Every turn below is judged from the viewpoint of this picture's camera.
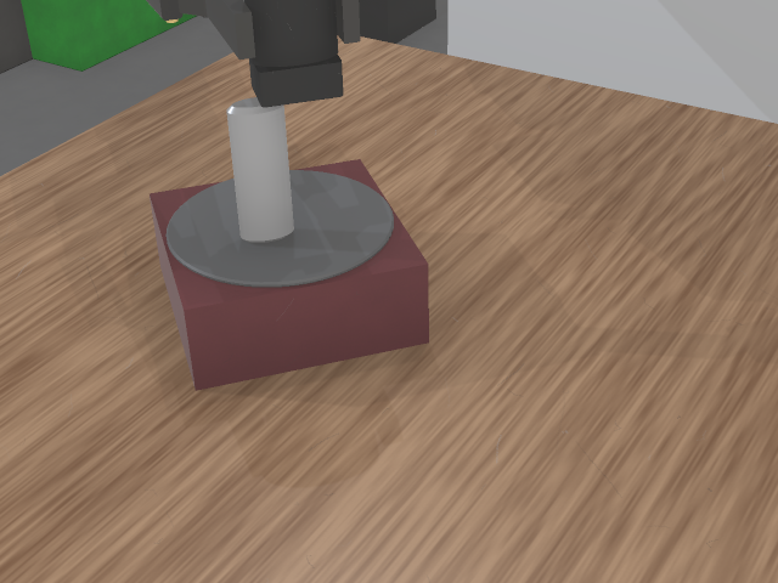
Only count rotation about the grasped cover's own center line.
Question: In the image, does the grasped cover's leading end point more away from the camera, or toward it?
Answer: away

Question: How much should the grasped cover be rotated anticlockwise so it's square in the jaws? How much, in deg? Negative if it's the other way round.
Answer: 3
